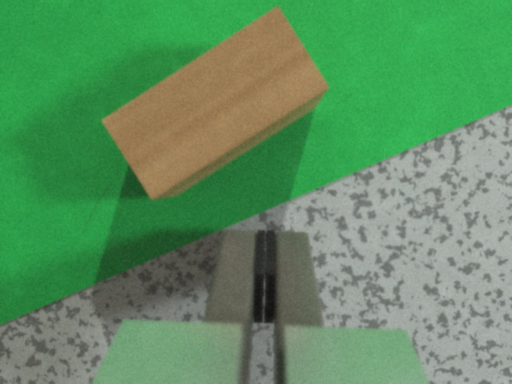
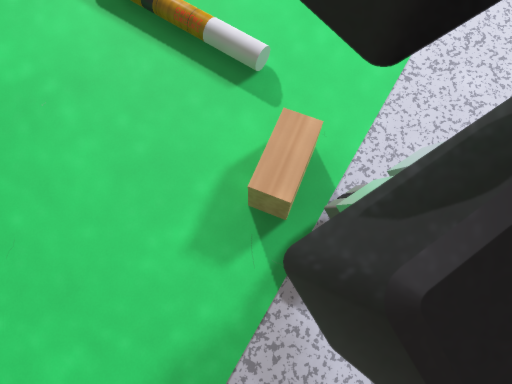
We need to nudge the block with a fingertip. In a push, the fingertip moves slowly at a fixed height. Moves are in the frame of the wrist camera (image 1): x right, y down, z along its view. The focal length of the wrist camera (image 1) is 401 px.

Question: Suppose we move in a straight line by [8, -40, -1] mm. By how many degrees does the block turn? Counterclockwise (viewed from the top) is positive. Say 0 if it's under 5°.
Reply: 28

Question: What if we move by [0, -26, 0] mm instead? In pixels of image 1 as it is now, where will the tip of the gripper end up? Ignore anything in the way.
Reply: [265, 154]

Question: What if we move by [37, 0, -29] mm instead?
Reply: [460, 275]
